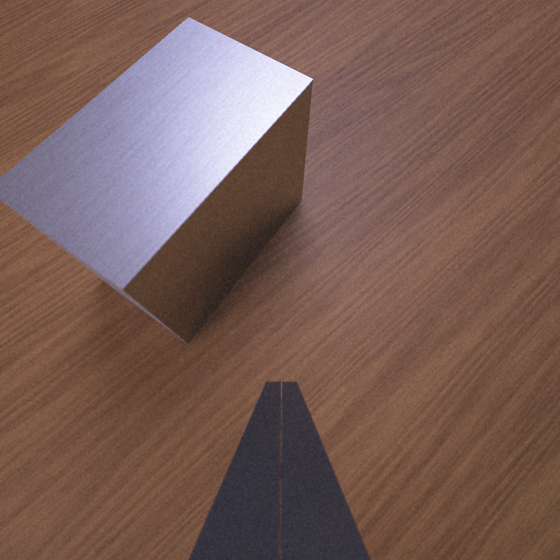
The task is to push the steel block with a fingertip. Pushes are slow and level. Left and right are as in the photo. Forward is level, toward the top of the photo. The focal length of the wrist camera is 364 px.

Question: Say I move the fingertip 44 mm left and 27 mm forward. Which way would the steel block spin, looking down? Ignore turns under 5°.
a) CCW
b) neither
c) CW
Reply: c

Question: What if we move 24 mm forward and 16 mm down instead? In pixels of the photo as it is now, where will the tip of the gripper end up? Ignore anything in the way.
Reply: (281, 322)

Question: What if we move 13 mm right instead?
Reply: (326, 389)
